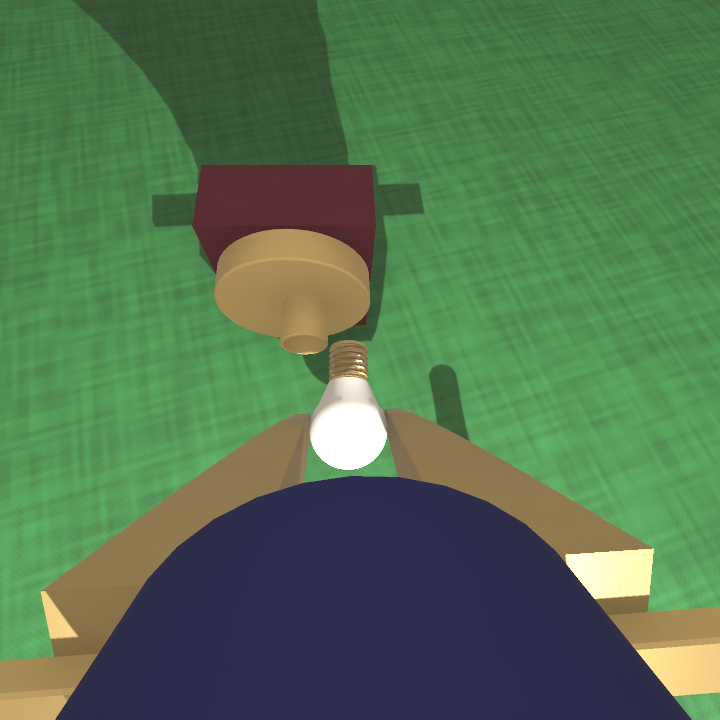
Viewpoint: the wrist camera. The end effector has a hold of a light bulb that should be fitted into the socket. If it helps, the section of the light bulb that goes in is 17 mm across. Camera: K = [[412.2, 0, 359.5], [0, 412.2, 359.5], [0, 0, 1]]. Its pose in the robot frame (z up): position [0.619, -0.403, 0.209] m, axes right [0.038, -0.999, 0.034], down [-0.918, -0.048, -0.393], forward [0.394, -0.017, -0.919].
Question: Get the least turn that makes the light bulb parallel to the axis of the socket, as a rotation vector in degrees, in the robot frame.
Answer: [0, -1, 2]
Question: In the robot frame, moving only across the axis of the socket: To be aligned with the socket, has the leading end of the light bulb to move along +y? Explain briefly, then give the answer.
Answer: Move right ≈ -19.3 mm, along [0.07, -1.00, -0.04]
Move farther from the camera ≈ -0.4 mm, along [0.00, 0.04, -1.00]
y: -19.3 × -1.0 + -0.4 × 0.04 = 19.3 mm
So: yes
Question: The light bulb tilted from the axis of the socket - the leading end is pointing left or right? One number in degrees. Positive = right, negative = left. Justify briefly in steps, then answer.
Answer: Leading end at (348, 347)
50 mm back along its center line: (348, 463)
If it were straight, that would be at (351, 464)
The difference has a component of 3.5 px left
At about 2.56 px/mm, that's 3.5 / 2.56 = 1.4 mm
Its tail end leans asin(1.4 / 50) = 2° that way, so its leading end points right
So: 2
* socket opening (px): (304, 345)
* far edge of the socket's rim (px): (305, 353)
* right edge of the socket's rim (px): (324, 344)
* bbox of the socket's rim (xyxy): [283, 335, 324, 353]
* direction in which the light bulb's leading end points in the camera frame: [-0.01, -0.91, 0.40]
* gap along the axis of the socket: 1.2 mm
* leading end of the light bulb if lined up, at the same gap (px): (304, 347)
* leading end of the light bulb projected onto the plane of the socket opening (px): (348, 345)
